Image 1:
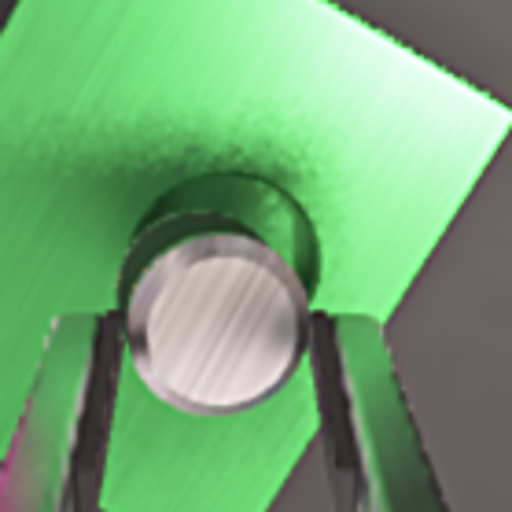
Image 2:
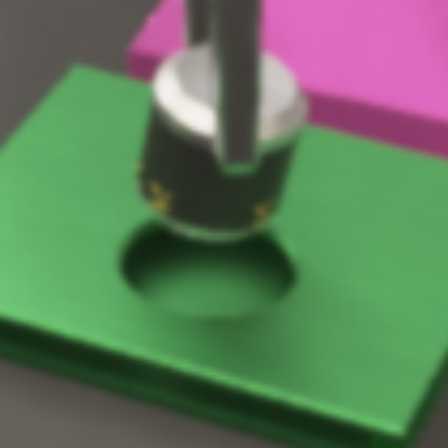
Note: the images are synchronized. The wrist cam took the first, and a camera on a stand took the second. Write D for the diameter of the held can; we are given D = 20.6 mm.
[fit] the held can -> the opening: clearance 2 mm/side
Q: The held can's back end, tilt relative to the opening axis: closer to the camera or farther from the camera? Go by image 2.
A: closer
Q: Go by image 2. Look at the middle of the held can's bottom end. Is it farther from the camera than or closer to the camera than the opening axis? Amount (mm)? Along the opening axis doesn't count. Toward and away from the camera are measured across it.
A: 4.1 mm farther
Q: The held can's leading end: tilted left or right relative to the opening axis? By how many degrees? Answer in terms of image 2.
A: 7° left
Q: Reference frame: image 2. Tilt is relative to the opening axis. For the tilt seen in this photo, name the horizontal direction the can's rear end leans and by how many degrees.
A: Right, 7°
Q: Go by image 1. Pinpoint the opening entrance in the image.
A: (224, 266)
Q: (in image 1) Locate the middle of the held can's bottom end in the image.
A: (195, 287)
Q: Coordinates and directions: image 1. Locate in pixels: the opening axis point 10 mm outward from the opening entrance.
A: (230, 291)
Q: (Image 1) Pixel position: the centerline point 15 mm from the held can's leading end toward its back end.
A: (213, 317)
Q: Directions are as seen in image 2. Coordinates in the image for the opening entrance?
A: (208, 261)
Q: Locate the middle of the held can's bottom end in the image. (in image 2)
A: (205, 201)
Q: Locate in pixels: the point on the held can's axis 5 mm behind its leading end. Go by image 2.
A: (212, 174)
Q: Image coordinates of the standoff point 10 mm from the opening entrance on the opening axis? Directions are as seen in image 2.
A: (213, 203)
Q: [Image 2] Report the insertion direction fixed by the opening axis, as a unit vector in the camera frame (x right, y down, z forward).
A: [-0.01, 0.74, 0.67]
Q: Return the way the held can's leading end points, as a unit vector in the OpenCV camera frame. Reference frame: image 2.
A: [-0.12, 0.67, 0.73]
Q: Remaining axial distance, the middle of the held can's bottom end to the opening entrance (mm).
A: 7.4 mm
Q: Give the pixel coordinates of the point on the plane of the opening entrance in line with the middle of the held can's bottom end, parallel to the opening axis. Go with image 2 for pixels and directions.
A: (202, 244)
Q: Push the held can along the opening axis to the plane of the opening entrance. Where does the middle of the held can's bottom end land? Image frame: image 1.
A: (192, 269)
